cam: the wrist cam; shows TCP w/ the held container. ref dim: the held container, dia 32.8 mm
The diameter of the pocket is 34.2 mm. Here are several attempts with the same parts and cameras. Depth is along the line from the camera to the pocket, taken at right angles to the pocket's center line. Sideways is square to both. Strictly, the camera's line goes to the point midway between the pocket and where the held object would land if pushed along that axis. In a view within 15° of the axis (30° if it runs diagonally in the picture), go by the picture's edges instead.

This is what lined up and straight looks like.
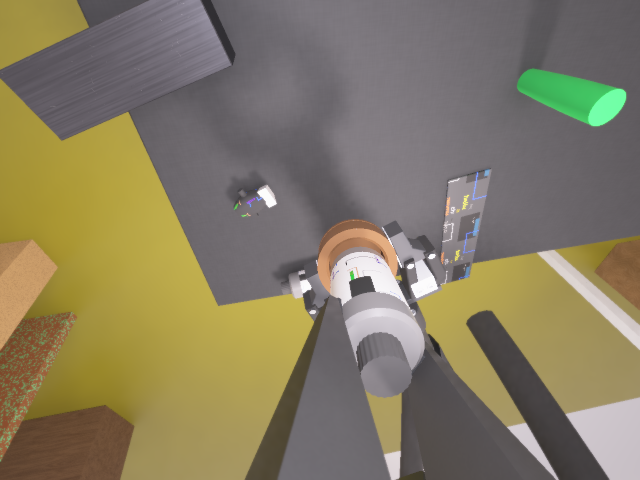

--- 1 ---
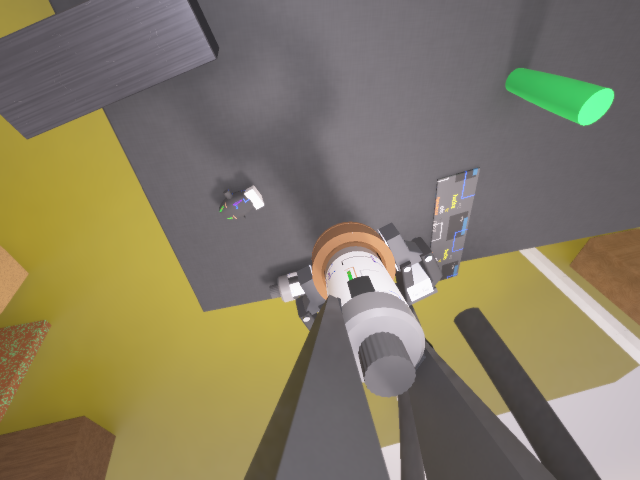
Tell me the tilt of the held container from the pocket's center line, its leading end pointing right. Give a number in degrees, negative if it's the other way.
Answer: 0
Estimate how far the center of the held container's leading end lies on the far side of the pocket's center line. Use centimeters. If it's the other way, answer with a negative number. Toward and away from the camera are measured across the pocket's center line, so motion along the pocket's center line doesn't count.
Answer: -0.01
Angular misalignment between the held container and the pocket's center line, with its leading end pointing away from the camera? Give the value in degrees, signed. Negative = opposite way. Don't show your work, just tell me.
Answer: 0
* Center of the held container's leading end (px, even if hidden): [353, 272]
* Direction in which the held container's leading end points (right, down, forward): [-0.04, -0.31, 0.95]
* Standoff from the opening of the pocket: 0.02 cm

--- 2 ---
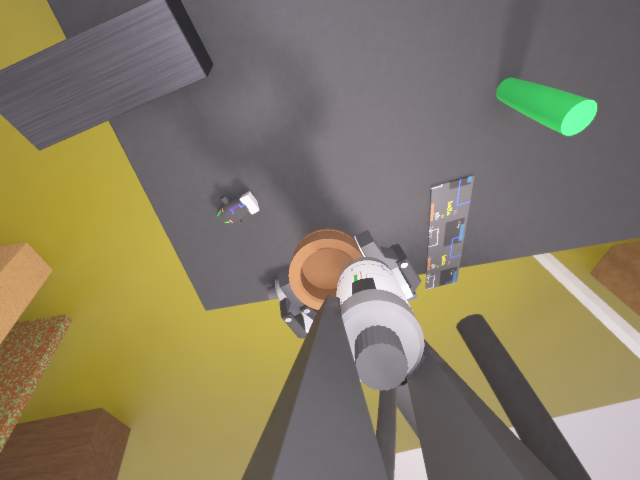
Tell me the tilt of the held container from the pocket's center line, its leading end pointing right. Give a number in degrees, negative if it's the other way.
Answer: 3
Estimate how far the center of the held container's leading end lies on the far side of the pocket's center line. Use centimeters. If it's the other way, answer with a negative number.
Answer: 0.41
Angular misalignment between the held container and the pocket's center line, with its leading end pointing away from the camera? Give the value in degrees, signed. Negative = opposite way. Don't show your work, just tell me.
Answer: 8
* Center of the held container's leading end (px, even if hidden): [366, 283]
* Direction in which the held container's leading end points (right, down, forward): [0.09, -0.18, 0.98]
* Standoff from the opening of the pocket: 0.88 cm

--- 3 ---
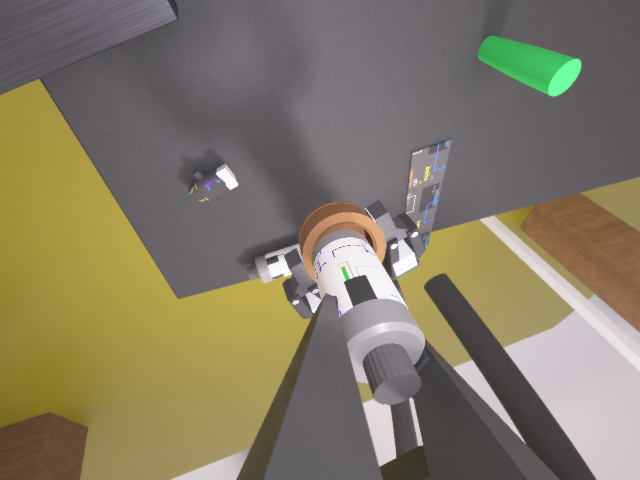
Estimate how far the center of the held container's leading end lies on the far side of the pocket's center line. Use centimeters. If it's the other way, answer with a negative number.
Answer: -0.24
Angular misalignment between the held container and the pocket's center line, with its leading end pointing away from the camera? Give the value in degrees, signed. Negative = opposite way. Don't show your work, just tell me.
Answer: -8
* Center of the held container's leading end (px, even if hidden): [340, 253]
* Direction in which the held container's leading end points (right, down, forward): [-0.18, -0.52, 0.84]
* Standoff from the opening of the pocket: 0.27 cm

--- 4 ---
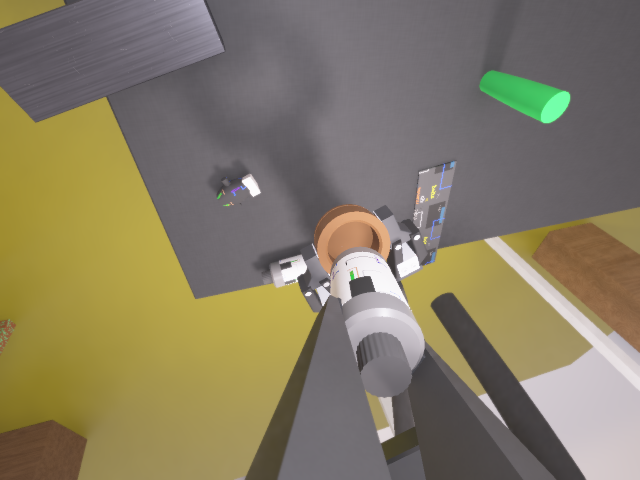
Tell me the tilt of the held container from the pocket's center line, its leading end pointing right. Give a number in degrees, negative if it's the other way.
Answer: 6
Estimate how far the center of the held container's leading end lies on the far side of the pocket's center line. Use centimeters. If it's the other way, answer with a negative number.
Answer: 0.37
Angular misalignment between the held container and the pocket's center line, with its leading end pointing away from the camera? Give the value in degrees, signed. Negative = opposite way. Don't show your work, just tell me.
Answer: 5
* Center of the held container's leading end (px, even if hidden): [358, 272]
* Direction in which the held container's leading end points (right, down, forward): [0.02, -0.31, 0.95]
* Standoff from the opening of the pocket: 2.45 cm

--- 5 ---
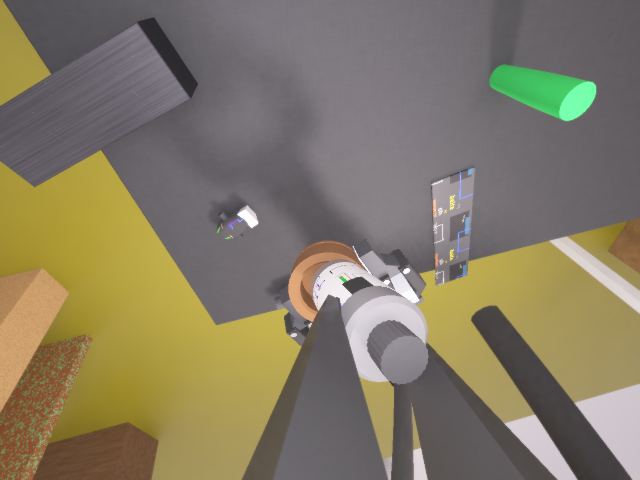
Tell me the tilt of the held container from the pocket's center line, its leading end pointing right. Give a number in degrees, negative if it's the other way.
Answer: -13
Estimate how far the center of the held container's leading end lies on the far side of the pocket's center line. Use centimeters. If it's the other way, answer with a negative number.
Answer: -0.43
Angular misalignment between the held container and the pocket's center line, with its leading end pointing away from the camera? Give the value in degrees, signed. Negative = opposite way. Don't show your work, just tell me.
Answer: 9
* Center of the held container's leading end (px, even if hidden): [338, 286]
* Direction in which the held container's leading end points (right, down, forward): [-0.20, -0.14, 0.97]
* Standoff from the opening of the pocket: 0.41 cm

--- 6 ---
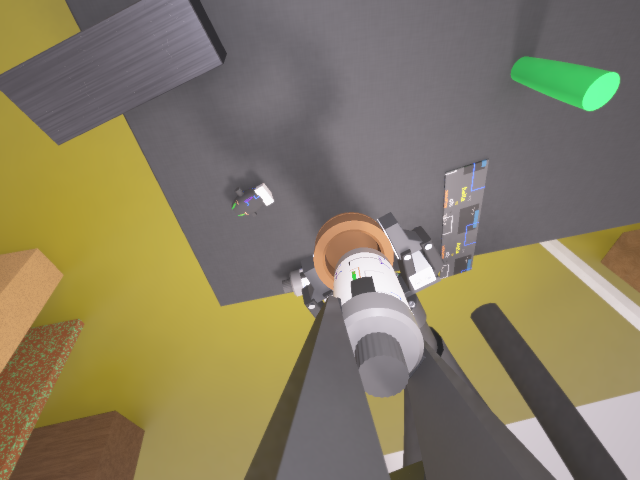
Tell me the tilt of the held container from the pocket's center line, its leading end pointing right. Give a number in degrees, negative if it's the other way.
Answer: 2
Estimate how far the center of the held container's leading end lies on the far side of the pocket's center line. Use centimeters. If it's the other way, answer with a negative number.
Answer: 0.57
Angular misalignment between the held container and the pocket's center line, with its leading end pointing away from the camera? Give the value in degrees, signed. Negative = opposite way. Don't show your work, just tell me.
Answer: 1
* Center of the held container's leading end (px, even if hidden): [363, 273]
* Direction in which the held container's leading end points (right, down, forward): [0.06, -0.30, 0.95]
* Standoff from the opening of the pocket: 1.02 cm

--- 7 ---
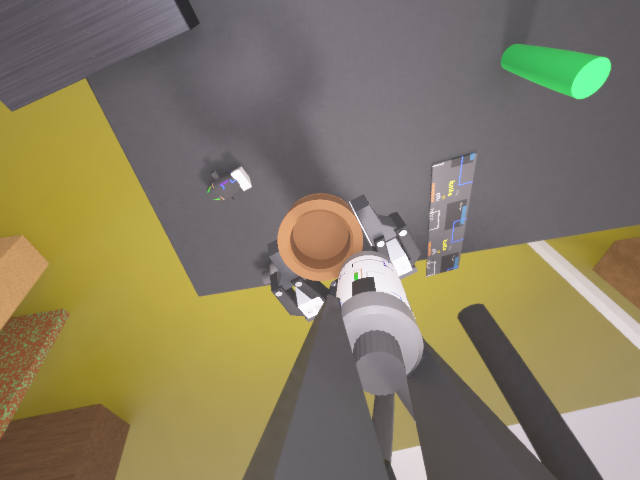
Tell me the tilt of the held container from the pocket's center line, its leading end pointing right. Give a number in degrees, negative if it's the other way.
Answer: 5
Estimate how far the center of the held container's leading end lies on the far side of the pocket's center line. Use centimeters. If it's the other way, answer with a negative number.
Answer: 2.46
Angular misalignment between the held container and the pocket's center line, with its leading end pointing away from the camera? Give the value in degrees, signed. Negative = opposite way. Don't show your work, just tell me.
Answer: 3
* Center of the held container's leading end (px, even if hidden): [367, 277]
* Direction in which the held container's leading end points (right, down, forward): [0.11, -0.26, 0.96]
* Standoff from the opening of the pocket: 0.19 cm
